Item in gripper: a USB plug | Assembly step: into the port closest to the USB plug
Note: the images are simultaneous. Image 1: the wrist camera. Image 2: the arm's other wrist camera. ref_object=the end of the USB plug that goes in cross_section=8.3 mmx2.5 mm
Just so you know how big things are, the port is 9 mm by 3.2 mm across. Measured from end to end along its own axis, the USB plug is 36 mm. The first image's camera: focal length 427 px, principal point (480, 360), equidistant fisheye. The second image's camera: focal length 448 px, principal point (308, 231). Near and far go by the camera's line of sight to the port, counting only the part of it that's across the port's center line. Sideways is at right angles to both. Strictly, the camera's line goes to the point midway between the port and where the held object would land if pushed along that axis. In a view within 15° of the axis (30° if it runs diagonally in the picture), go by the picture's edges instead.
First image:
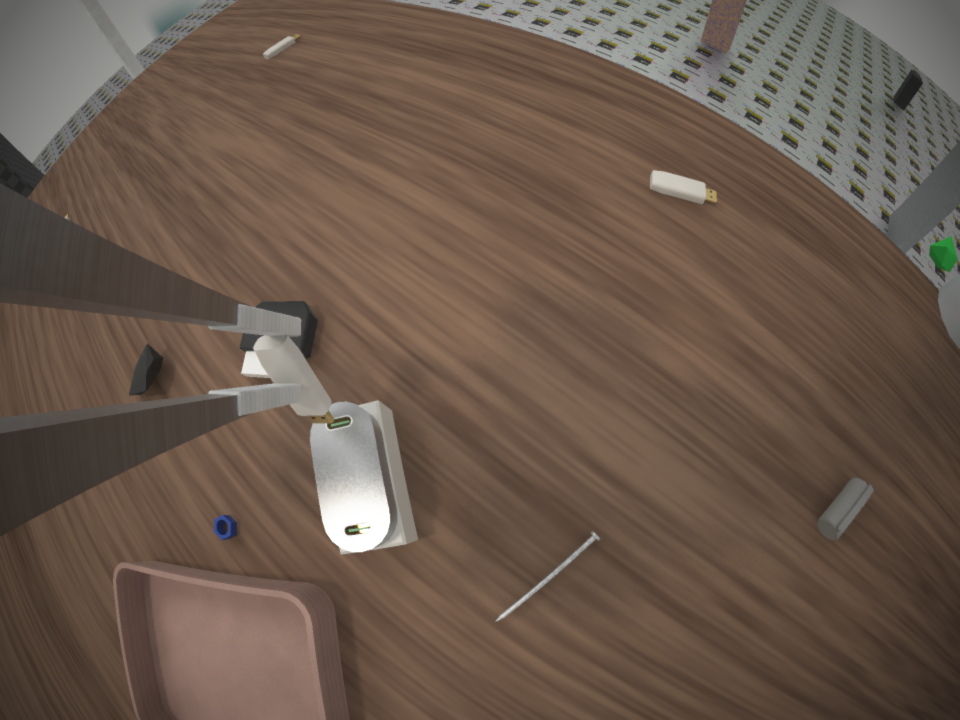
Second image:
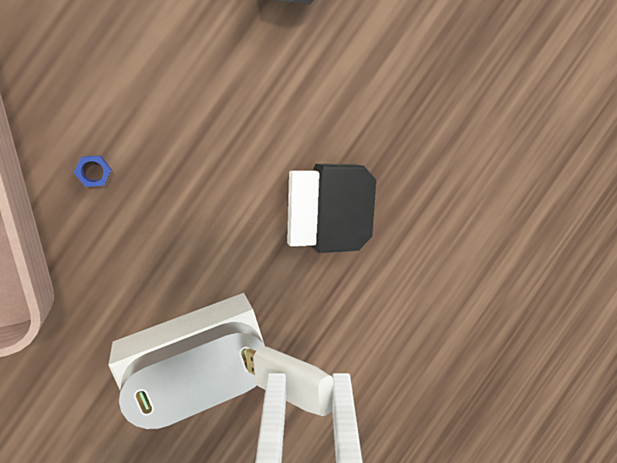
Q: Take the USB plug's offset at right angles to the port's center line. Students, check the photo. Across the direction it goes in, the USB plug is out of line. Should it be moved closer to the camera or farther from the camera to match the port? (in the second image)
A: Farther
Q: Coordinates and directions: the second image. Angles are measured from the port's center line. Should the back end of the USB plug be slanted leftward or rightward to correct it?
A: It should be slanted leftward.
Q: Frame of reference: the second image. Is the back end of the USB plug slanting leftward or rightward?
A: It slants rightward.
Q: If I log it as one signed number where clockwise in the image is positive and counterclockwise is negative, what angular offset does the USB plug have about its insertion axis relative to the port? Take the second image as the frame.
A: 14°
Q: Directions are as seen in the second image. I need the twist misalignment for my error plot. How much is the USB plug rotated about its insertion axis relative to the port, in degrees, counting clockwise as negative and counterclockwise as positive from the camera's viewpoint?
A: -14°
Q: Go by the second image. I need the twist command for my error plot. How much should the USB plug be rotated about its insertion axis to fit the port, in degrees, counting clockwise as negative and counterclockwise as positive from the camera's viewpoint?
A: 14°
